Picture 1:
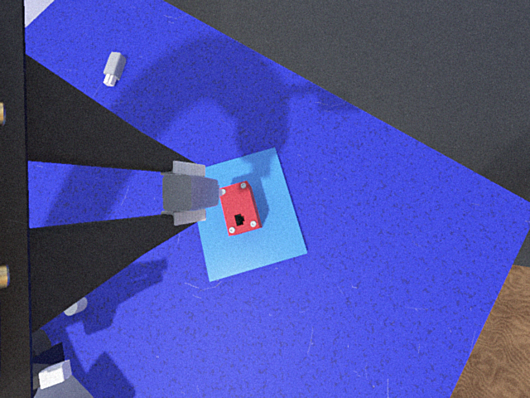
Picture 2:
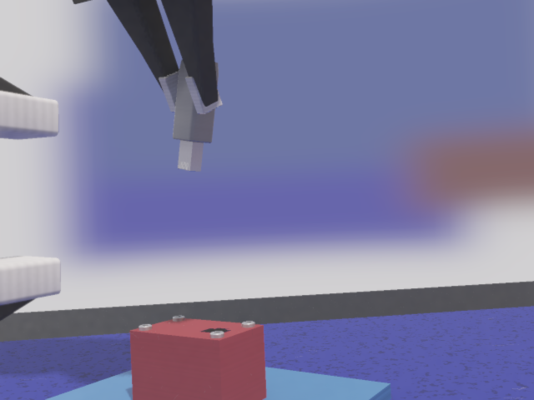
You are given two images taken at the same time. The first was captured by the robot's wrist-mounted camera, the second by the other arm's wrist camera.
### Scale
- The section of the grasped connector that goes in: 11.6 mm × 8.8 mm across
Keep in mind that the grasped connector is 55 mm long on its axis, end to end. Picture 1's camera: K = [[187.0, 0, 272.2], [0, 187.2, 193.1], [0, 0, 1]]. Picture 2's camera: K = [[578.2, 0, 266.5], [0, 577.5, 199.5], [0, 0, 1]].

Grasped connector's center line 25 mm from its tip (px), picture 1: (202, 192)
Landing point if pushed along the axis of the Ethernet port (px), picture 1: (239, 205)
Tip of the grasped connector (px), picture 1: (215, 192)
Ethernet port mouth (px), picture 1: (238, 219)

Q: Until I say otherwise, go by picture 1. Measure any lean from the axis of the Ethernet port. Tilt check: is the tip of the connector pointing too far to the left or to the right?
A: left
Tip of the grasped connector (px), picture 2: (189, 170)

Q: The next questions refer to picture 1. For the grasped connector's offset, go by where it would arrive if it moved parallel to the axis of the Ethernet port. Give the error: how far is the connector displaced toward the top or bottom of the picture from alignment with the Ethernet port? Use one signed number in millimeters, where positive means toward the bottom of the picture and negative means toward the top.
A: -16.5 mm

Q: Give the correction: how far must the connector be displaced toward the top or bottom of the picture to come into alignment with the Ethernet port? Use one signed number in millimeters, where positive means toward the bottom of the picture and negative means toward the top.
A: +16.5 mm

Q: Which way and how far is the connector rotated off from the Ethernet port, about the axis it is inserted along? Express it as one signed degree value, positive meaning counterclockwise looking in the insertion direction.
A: -15.6°

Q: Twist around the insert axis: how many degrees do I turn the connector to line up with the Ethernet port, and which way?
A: 15.6°, counterclockwise
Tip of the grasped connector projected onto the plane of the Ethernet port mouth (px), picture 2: (195, 327)
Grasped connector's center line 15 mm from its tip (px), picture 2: (191, 141)
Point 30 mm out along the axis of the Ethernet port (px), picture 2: (212, 269)
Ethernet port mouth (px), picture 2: (215, 331)
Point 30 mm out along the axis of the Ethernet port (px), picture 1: (232, 218)

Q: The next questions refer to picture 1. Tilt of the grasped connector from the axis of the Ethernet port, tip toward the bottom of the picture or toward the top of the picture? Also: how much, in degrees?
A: 11.2 degrees up

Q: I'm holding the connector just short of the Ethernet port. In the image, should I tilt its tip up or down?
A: Down
